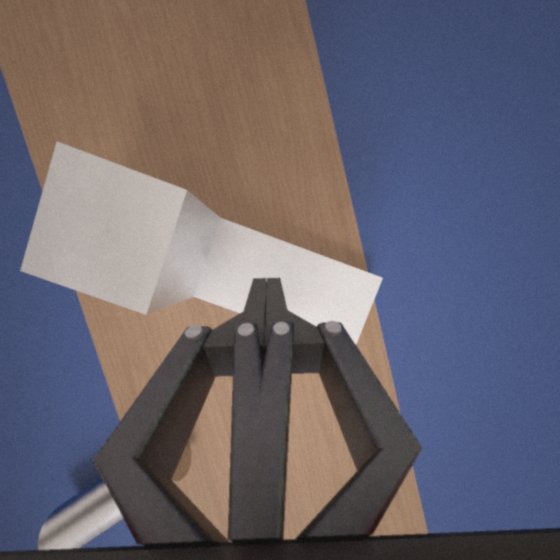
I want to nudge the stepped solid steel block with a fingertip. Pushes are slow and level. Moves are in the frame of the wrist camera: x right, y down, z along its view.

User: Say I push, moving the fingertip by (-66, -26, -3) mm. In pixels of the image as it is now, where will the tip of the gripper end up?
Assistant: (109, 230)

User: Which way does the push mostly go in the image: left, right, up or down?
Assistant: left

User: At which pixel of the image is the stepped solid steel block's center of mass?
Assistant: (205, 258)

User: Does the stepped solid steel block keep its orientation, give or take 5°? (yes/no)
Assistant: yes

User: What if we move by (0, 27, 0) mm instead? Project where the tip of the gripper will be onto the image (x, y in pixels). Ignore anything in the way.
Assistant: (267, 355)

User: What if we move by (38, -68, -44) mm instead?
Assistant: (428, 2)
